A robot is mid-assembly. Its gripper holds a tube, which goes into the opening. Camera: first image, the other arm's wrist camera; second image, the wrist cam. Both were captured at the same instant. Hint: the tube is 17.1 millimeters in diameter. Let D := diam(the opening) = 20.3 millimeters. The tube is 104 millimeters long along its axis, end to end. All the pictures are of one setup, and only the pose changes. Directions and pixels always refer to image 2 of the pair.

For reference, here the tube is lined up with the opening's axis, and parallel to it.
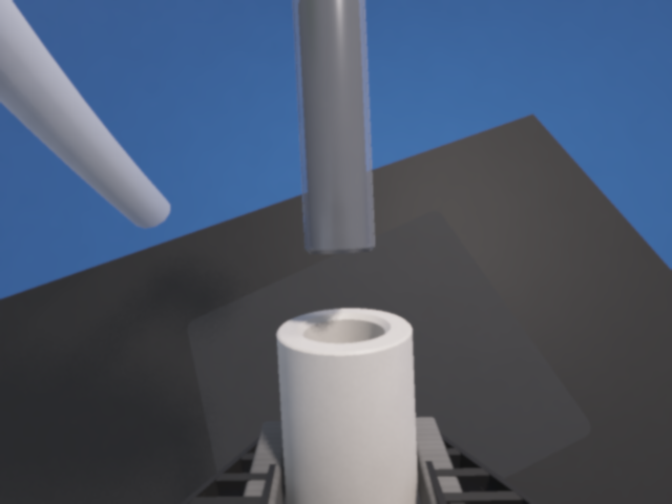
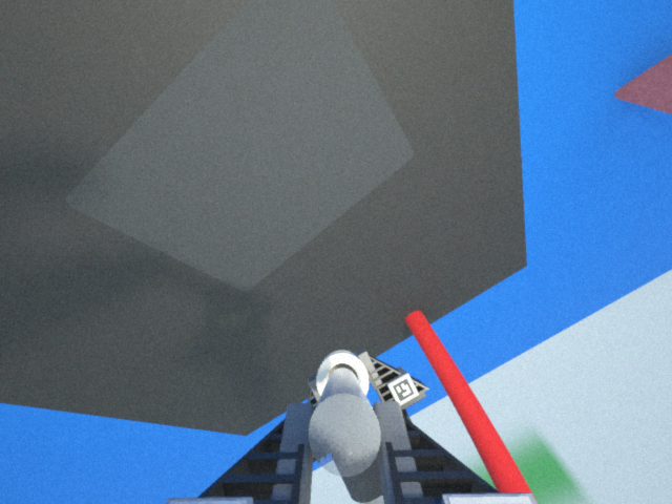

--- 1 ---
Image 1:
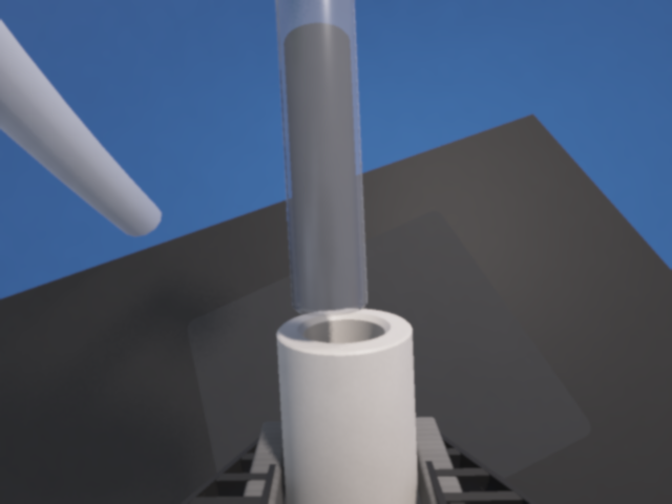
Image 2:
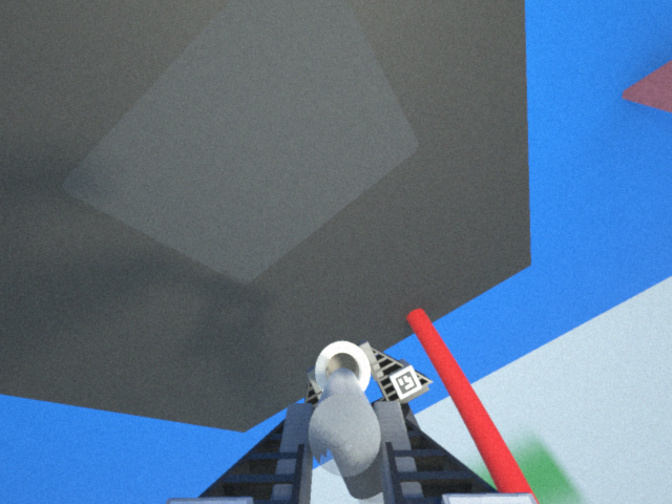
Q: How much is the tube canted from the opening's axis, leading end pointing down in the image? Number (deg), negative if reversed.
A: 0
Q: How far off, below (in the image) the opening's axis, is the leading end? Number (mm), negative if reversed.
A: 7
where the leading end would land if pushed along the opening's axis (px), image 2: (342, 382)
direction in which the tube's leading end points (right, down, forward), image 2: [0.04, 0.33, 0.94]

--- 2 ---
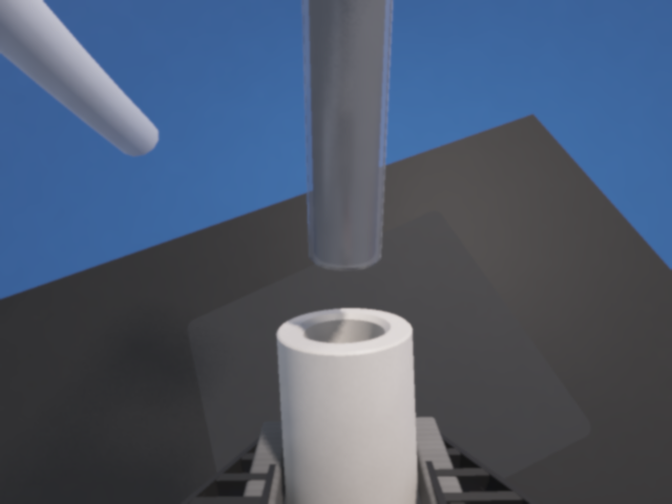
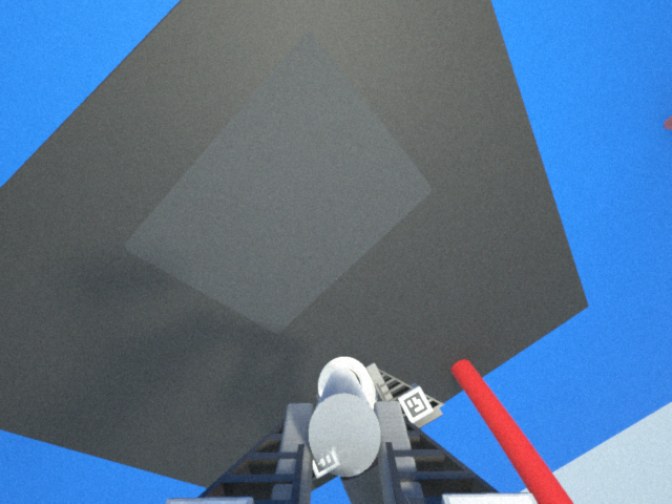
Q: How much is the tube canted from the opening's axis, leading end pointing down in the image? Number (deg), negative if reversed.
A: -12
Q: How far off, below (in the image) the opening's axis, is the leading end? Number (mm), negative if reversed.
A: 1
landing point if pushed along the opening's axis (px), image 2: (346, 387)
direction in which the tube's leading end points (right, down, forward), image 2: [0.04, 0.33, 0.94]

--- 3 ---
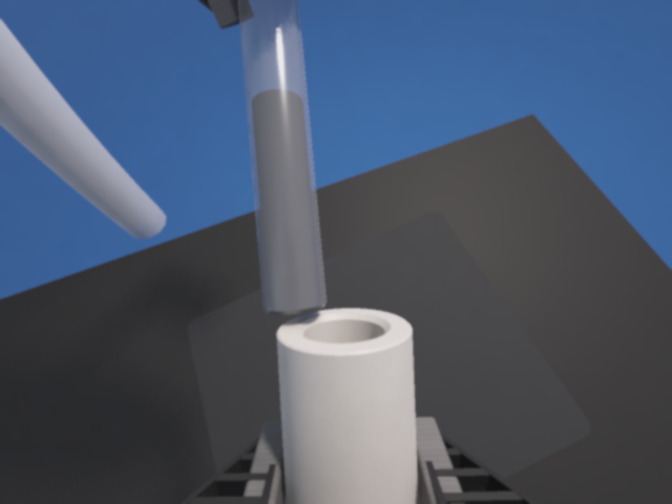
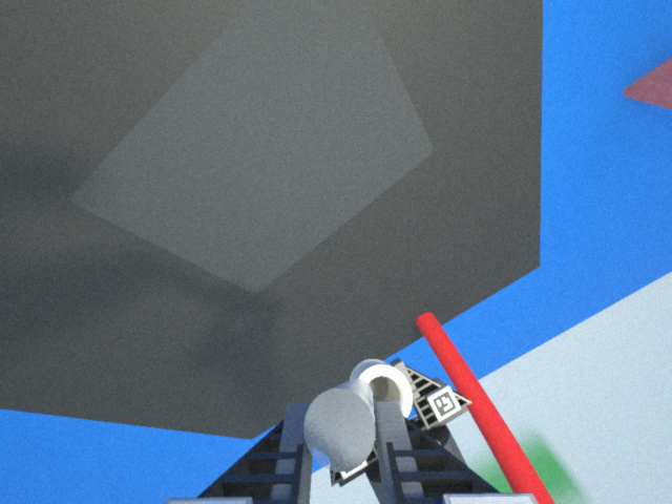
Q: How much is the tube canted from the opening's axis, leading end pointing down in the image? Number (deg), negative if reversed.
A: 4
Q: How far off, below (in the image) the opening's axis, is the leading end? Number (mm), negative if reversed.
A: -1
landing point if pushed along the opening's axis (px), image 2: (357, 394)
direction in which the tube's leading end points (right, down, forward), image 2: [0.13, 0.39, 0.91]

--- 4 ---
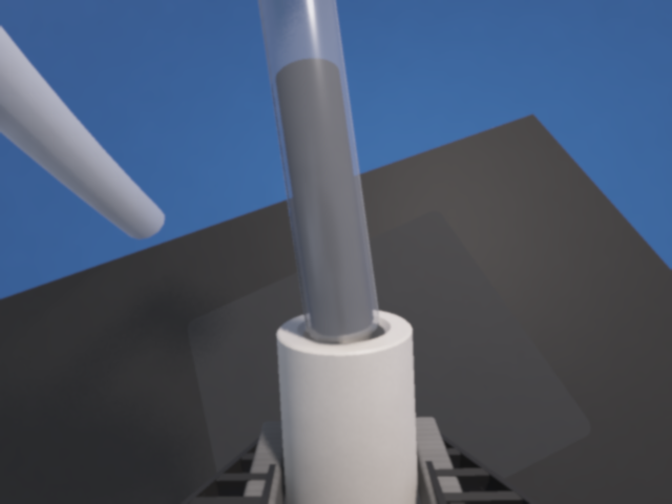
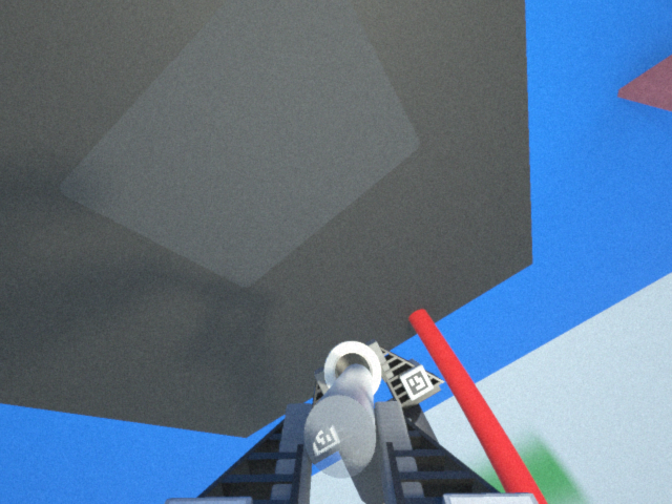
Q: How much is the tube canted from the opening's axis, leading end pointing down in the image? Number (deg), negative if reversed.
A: -2
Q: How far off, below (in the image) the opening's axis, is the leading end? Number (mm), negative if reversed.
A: 4
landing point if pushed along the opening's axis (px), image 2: (356, 379)
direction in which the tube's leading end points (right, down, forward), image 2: [0.12, 0.31, 0.94]

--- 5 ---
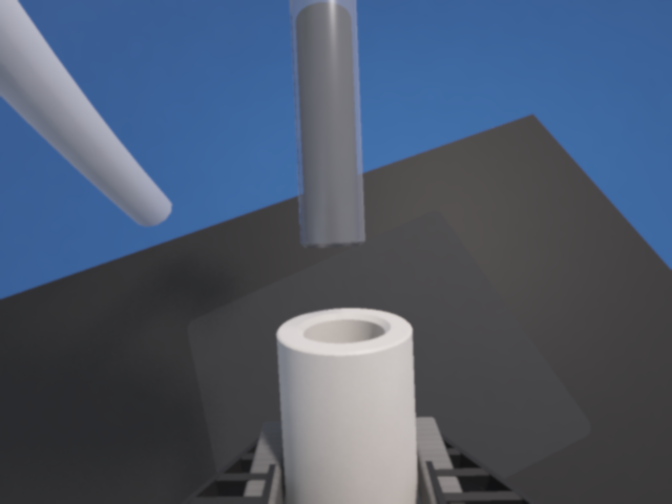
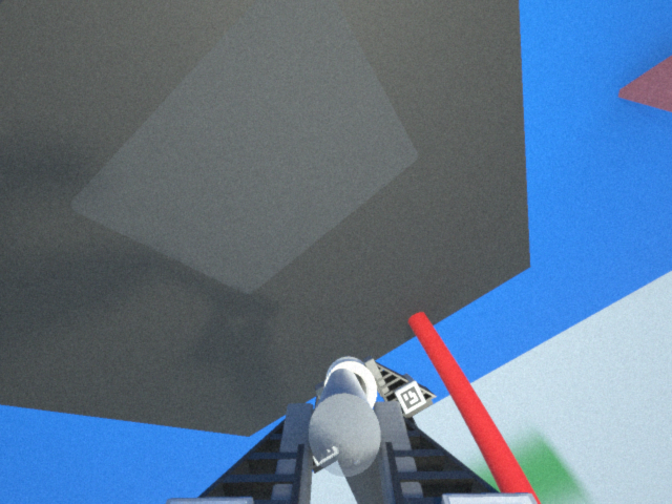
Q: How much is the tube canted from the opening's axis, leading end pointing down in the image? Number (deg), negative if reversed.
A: 0
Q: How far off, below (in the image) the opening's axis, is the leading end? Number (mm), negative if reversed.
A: -5
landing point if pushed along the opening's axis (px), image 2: (342, 380)
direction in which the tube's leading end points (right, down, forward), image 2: [0.04, 0.33, 0.94]
